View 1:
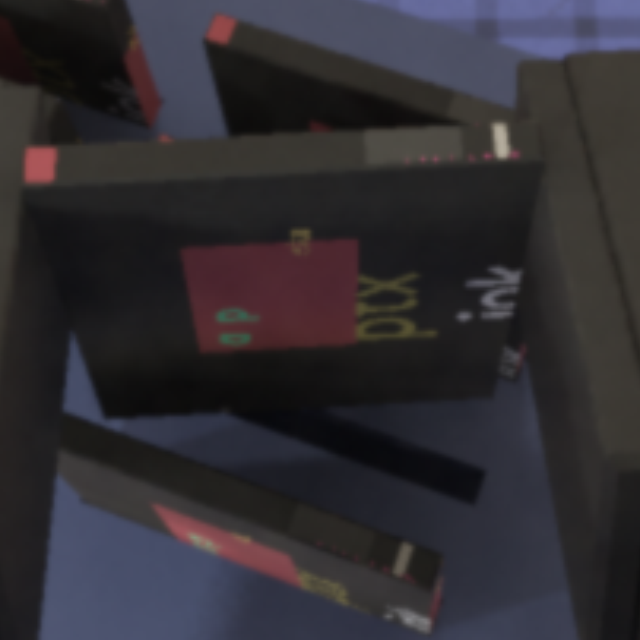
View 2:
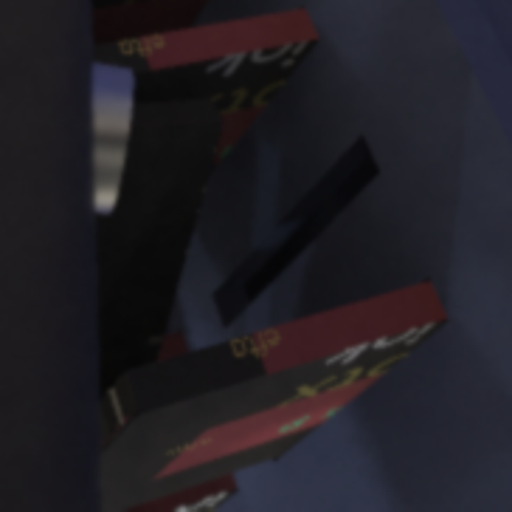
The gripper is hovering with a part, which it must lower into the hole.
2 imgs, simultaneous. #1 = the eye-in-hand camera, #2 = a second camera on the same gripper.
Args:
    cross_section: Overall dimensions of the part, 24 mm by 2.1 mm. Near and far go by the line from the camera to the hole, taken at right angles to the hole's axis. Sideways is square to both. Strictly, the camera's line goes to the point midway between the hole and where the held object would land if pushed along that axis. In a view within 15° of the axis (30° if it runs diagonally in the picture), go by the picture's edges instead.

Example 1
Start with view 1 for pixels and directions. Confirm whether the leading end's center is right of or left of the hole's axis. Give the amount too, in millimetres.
0.0 mm
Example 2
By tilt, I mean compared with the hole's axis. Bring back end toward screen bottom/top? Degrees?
Toward screen bottom, 6.4°
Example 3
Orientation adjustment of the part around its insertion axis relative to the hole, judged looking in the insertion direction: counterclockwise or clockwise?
clockwise
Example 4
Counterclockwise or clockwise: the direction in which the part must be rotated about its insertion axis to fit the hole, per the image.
clockwise
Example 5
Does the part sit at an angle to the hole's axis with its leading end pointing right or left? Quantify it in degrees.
left, 2.2°
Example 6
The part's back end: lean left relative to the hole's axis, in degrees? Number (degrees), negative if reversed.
-2.2
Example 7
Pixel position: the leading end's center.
(299, 394)
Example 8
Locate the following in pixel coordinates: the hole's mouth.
(306, 424)
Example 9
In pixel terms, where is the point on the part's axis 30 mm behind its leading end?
(285, 172)
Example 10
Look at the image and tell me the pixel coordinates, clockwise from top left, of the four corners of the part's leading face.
(105, 388), (489, 367), (493, 399), (104, 421)
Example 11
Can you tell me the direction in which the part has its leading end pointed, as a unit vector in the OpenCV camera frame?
[-0.01, 0.53, 0.85]
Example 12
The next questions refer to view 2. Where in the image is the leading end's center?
(175, 268)
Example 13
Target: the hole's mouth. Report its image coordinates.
(288, 239)
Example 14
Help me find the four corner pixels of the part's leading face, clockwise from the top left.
(212, 97), (226, 121), (141, 428), (129, 400)
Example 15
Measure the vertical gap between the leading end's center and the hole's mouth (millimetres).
8.3 mm
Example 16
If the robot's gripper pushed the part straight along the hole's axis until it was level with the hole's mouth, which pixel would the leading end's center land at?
(288, 239)
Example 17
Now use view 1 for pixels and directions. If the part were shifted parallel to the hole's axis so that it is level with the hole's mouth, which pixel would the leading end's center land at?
(306, 424)
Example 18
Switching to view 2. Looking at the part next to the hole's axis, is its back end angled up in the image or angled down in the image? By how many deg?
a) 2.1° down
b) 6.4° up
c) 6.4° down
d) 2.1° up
b
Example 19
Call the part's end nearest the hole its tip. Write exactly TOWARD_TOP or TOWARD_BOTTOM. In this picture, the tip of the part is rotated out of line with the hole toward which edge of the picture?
TOWARD_BOTTOM
